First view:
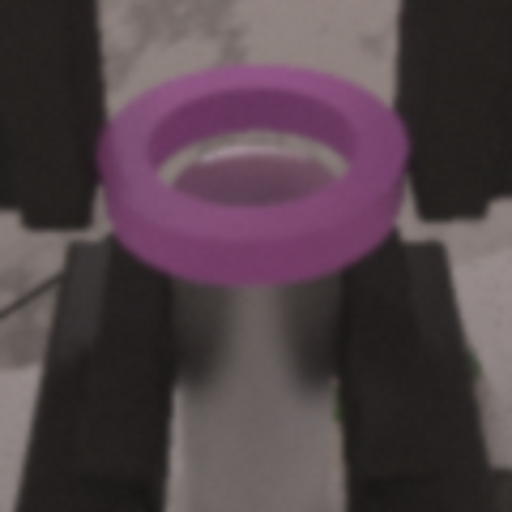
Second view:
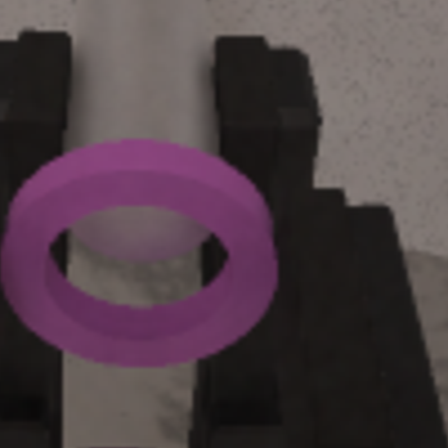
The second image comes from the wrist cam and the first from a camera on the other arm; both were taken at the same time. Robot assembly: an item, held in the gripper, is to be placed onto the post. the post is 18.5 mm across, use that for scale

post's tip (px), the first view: (256, 197)
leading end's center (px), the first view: (253, 189)
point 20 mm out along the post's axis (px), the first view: (256, 32)
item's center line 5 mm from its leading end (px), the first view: (252, 148)
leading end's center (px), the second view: (139, 242)
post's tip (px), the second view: (142, 204)
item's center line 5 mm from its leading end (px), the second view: (138, 272)
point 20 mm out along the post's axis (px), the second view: (143, 330)
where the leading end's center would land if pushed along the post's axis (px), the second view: (139, 222)
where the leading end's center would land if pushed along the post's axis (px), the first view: (253, 215)
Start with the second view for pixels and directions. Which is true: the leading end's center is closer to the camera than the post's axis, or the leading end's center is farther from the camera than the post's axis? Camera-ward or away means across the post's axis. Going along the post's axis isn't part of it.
farther
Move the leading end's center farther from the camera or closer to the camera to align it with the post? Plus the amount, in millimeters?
closer, 2.9 mm
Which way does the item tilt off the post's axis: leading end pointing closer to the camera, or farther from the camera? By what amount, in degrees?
farther, 1°
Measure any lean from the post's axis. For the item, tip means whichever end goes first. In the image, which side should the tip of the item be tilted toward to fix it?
Left
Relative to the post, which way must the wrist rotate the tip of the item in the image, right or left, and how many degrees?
Left, 2 degrees
